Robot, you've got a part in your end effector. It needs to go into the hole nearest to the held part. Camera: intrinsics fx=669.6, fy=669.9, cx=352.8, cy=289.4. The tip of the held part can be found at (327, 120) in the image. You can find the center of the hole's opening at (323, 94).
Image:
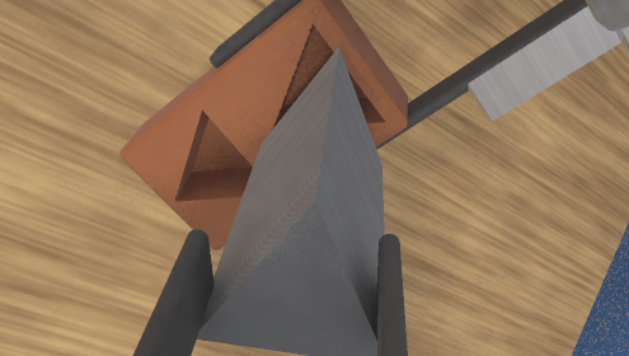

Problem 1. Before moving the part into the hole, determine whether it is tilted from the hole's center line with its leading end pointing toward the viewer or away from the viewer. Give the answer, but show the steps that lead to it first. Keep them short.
If it were straight, the part would be seen about 24° from end-on
It's seen about 20° from end-on
Its back end leans 24 - 20 = 4° toward the viewer, so its leading end points away from the viewer
Final answer: Away
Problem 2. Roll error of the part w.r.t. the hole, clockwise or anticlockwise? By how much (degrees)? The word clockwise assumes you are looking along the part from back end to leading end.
Clockwise, 16°
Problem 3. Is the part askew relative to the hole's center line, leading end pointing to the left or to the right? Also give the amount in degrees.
Left, 2°
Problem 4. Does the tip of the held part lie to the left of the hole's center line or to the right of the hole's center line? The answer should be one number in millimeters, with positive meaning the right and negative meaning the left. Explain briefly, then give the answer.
Leading end at (327, 120), hole at (323, 94)
Gap along the axis ≈ 16.6 mm
Pushed straight in, it lands at (333, 97)
Its miss has a component of 10.7 px to the right
Scale that way ≈ 3.61 px/mm
Offset = 10.7 / 3.61 = 3.0 mm
Final answer: 3.0
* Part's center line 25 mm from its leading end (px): (321, 159)
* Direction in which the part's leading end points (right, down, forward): [0.02, -0.56, 0.83]
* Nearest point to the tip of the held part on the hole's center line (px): (316, 117)
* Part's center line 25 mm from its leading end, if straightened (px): (315, 164)
